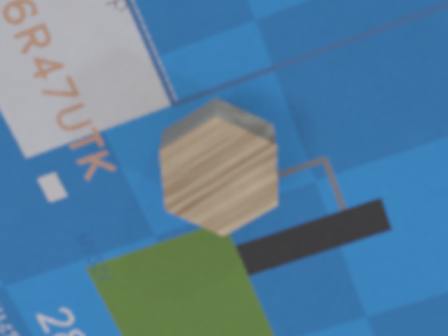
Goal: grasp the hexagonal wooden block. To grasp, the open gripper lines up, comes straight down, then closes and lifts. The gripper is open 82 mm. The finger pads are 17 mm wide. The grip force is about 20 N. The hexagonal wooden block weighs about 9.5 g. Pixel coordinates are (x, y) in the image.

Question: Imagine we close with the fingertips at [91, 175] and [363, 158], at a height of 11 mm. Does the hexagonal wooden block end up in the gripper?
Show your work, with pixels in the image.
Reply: Way in: clear.
The fingers overlap it by 5 mm from their tips.
Width at the pads: 33 mm
Once gripped, the pads press on it head-on.
Weight: about 9.5 g
Center of mass: [219, 167], 1 mm horizontally from the middle of where it's gripped
The pads can hold that.
Answer: Yes
